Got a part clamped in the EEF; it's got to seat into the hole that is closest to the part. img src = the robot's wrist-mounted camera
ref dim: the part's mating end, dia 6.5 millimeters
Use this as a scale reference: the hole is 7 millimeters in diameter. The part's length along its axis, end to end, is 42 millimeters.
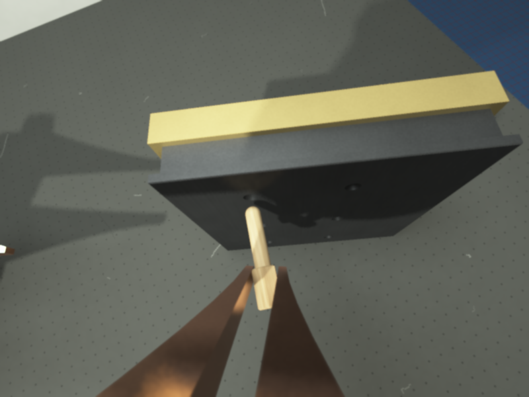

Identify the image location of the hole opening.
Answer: x=251, y=197
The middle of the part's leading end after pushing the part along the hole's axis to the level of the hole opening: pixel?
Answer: x=251, y=198
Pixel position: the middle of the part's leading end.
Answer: x=251, y=207
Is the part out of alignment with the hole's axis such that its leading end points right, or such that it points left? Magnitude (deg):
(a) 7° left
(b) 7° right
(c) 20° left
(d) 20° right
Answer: a
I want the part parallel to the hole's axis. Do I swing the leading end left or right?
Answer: right
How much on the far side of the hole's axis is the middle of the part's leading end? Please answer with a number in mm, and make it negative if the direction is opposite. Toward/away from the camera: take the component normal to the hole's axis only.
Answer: 0.9
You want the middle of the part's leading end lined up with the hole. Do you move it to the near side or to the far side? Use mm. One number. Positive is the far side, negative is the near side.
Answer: -0.9
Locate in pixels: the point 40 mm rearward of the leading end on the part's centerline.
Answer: x=270, y=303
